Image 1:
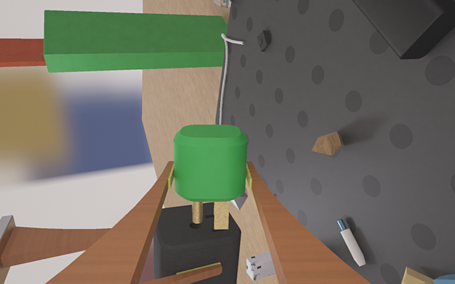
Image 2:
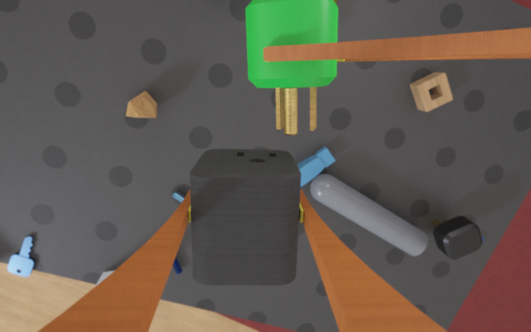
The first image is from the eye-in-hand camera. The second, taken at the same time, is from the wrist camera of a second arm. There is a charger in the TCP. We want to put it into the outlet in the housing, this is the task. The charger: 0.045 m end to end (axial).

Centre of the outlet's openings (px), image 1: [206, 223]
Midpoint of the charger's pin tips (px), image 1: [209, 221]
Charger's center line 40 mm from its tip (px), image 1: [210, 140]
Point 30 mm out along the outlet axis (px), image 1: [208, 171]
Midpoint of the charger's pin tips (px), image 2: [293, 131]
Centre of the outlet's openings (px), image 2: [256, 157]
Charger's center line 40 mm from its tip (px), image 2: [293, 14]
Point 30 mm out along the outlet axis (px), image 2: [258, 75]
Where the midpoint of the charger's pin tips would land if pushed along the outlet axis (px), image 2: [292, 159]
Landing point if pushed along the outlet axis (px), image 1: [208, 240]
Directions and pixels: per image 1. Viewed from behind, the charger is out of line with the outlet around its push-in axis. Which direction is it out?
Clockwise
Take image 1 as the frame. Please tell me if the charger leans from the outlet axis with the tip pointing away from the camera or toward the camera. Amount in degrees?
Toward, 2°
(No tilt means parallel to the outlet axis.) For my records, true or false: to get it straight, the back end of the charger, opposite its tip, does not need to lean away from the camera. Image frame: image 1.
True
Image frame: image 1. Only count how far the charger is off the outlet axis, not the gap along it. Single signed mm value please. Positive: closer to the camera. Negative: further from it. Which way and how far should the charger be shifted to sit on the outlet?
-13.5
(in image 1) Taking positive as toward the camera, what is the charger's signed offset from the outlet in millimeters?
+13.5 mm
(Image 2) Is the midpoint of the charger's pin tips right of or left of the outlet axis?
Right
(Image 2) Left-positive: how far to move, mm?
13.6 mm
